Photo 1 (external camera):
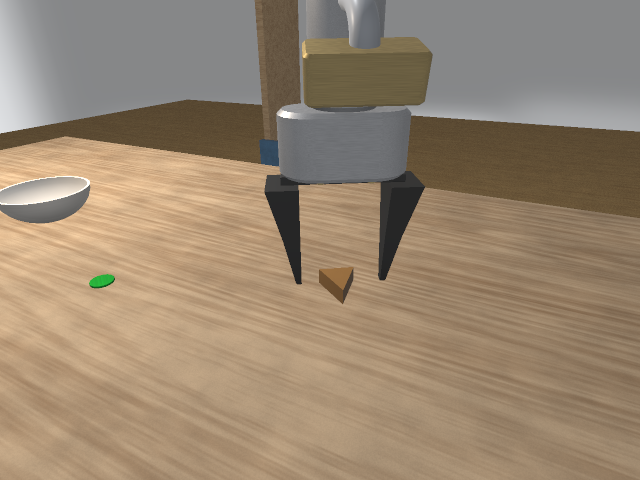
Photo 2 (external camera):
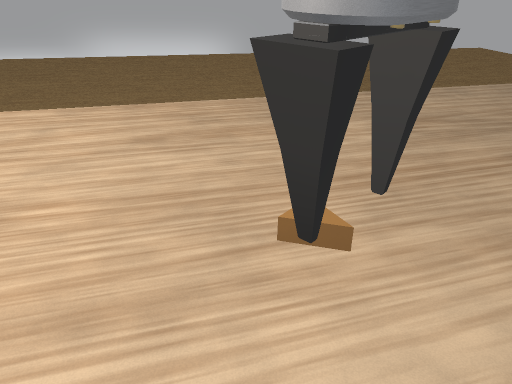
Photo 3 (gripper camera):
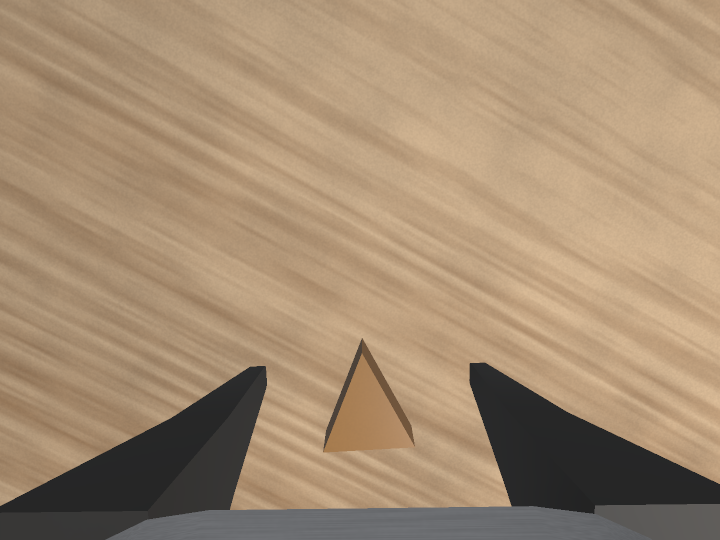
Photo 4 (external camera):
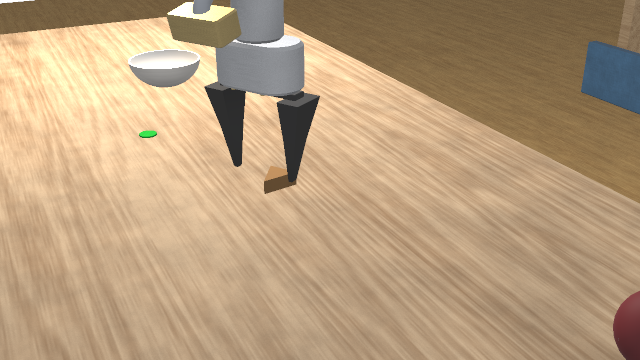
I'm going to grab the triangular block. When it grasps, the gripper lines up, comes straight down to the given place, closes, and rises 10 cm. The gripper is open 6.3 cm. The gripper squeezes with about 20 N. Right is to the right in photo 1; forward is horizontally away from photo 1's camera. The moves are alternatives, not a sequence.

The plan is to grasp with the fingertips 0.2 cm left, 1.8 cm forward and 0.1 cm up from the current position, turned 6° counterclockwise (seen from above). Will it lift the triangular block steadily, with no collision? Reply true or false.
false

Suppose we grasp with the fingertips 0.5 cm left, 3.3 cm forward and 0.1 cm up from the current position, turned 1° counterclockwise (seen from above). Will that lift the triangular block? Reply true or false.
false

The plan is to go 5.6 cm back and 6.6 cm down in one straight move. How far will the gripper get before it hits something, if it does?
About 2.8 cm

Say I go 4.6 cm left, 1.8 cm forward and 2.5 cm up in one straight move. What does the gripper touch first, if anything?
Nothing

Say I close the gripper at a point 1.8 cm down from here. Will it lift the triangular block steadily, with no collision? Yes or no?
Yes

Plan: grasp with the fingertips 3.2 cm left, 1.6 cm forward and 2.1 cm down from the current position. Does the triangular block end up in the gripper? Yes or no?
No

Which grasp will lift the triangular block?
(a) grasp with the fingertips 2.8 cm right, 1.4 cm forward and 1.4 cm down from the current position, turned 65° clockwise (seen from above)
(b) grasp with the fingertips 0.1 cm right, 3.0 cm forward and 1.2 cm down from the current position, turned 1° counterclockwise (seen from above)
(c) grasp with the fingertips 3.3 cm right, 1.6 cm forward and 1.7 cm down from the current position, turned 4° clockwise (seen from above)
(b)

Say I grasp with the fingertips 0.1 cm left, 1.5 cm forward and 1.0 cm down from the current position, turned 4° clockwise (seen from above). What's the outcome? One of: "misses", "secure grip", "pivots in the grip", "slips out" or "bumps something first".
secure grip

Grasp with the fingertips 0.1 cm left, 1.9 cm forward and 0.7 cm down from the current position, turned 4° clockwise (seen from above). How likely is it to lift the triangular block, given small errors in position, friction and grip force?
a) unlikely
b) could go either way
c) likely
b
